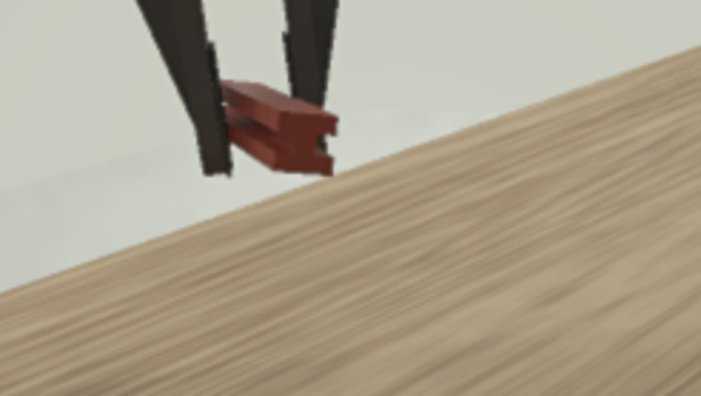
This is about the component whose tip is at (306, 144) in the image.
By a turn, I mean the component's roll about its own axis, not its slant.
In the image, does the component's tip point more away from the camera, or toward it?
toward

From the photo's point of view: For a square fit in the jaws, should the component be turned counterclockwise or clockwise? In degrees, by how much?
14.1° counterclockwise

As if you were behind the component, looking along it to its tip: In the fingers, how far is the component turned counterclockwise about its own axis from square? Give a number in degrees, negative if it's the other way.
14.1

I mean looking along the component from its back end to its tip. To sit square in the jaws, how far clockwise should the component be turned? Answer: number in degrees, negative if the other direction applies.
14.1

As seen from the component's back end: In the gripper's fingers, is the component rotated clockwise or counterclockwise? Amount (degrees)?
14.1° counterclockwise
